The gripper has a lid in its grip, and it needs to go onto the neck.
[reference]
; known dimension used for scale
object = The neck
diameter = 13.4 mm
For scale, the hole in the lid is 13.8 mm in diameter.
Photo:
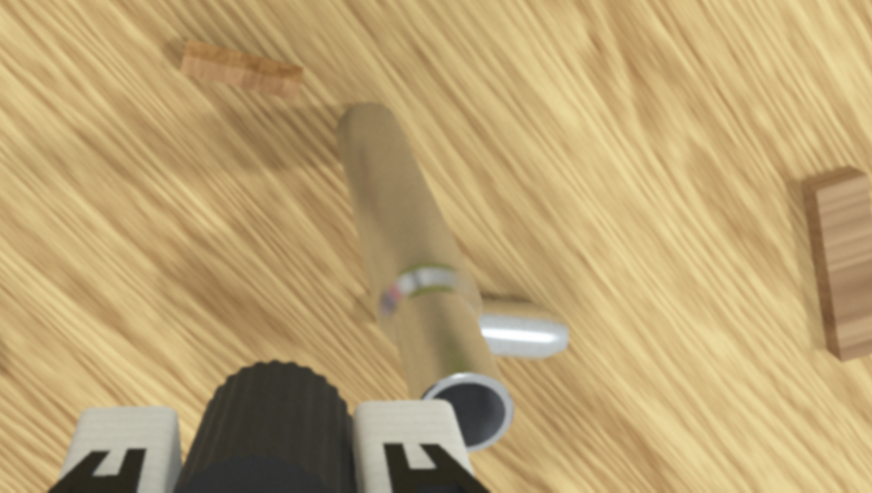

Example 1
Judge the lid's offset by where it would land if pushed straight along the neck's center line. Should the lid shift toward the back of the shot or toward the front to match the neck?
Toward the back
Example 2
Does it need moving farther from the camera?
Yes.
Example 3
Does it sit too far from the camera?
No.
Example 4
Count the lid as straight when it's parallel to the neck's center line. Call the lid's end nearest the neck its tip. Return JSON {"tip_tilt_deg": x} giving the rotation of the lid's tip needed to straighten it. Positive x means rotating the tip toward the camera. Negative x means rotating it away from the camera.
{"tip_tilt_deg": 16.1}
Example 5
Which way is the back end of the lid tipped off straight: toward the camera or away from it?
The back end is tipped toward the camera.
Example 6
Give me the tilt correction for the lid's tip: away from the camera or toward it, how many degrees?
Toward the camera, 16.1°
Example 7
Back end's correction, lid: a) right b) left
a
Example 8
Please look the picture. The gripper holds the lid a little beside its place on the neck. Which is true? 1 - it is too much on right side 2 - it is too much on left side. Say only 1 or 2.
2
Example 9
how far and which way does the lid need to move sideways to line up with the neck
23.9 mm right
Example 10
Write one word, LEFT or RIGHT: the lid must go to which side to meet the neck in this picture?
RIGHT
